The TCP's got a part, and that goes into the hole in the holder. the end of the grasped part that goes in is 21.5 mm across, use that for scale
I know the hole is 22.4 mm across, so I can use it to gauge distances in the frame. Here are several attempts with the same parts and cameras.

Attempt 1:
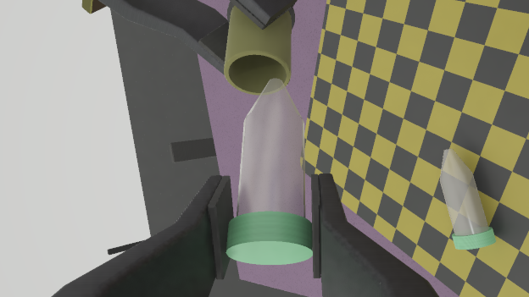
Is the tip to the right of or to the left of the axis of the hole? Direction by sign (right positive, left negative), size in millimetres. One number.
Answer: 7.0
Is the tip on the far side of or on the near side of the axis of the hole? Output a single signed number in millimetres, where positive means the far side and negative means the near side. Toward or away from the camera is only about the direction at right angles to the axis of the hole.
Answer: -1.6
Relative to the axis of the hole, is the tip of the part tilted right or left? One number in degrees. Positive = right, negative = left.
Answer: 0

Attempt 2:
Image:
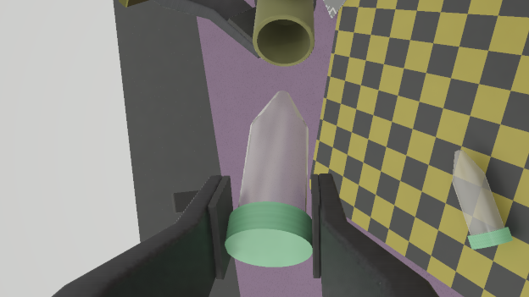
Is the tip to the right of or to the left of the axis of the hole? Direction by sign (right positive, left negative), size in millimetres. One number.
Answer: 0.5
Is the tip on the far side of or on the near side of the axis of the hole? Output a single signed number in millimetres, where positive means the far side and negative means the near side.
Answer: 8.0
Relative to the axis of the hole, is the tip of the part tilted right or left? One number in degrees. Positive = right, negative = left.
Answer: 2
